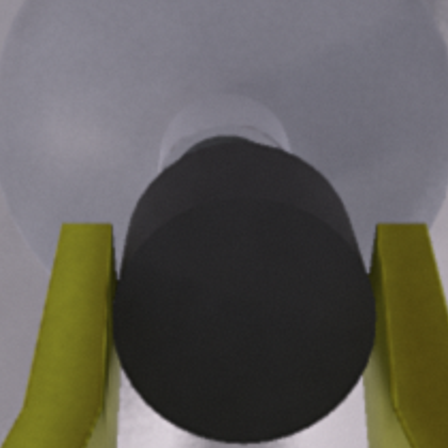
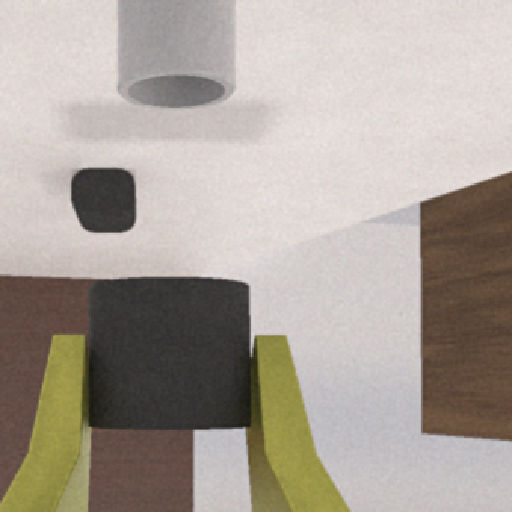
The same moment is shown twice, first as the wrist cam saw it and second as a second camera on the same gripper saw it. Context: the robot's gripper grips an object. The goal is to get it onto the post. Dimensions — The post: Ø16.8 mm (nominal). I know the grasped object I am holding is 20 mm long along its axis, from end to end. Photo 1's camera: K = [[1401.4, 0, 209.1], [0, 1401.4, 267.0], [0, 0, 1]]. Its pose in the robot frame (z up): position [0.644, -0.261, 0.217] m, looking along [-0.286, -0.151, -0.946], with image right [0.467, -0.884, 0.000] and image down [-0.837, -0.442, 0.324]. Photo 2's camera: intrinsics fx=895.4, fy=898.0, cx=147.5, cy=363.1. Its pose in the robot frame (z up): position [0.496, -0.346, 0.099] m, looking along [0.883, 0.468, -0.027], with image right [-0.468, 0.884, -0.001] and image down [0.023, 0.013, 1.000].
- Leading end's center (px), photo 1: (239, 252)
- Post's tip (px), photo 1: (226, 191)
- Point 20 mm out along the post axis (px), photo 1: (228, 243)
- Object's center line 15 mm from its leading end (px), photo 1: (243, 305)
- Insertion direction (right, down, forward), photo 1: [0.00, -0.32, 0.95]
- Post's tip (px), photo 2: (176, 92)
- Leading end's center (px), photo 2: (169, 285)
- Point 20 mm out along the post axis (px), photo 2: (176, 233)
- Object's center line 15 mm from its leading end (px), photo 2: (169, 392)
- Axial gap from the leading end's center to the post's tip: 27.2 mm
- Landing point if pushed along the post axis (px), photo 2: (169, 95)
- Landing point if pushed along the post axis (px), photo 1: (234, 180)

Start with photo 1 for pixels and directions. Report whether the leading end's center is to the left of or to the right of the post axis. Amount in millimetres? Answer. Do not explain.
Right, 1.0 mm

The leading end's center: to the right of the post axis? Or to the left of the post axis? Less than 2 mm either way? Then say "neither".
neither

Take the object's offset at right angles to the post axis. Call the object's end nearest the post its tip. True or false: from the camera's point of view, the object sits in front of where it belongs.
True

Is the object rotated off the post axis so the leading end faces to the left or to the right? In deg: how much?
0°
